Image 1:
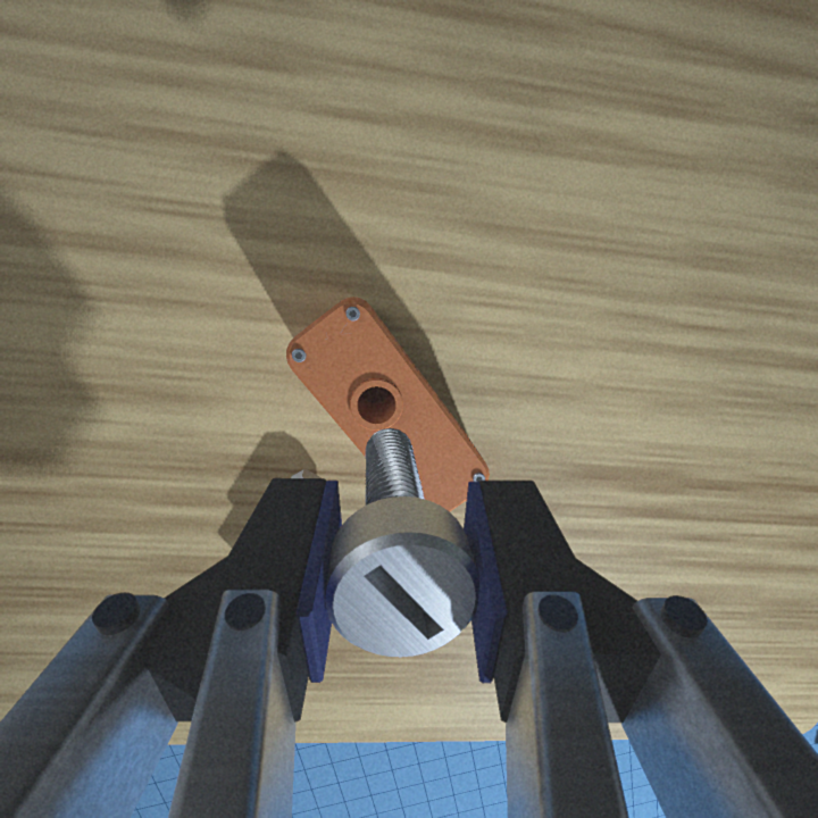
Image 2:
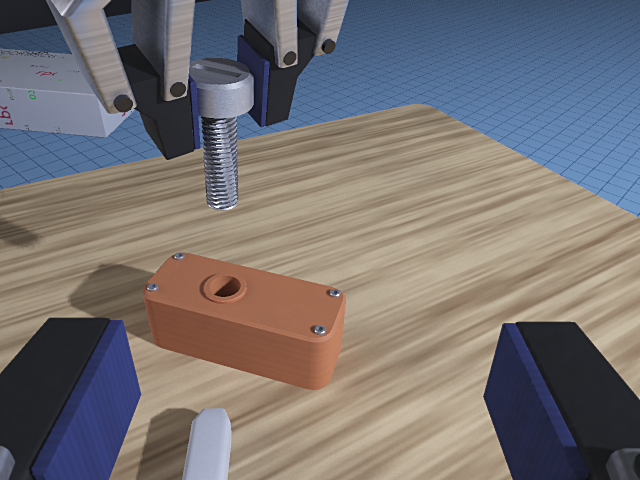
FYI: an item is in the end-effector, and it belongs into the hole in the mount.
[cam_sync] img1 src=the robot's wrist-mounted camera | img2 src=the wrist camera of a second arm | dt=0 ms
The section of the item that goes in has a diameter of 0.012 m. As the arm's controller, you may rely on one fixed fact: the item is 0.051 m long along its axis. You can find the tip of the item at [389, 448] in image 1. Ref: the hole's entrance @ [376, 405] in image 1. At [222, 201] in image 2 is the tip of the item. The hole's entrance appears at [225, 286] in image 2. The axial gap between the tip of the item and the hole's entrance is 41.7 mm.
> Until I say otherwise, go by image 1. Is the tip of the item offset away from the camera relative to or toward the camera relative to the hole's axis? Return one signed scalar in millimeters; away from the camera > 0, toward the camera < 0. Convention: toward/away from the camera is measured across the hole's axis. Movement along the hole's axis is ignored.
0

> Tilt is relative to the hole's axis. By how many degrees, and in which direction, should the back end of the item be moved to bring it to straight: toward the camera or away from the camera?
5°, toward the camera

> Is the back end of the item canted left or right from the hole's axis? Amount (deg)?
Left, 1°

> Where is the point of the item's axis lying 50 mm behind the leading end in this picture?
[404, 598]

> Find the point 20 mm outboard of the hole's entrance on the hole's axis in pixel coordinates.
[378, 423]

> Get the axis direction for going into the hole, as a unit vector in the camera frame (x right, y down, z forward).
[-0.09, -0.27, 0.96]

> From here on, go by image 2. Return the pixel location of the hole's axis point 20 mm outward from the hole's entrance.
[221, 249]

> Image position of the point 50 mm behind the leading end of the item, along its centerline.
[217, 74]

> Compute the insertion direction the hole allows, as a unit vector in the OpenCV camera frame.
[-0.04, 0.80, 0.60]

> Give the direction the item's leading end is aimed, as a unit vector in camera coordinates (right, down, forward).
[-0.09, 0.75, 0.65]

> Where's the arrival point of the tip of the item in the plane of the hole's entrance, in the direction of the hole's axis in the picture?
[229, 284]

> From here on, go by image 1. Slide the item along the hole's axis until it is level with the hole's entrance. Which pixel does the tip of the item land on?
[383, 405]
